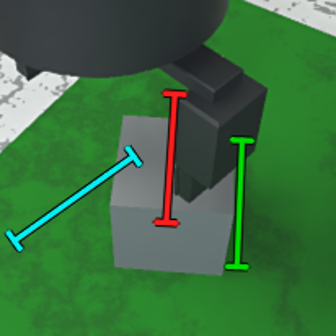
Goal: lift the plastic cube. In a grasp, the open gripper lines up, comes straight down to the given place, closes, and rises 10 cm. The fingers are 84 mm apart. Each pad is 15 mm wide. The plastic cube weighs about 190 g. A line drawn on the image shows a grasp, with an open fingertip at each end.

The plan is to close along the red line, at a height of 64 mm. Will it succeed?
No
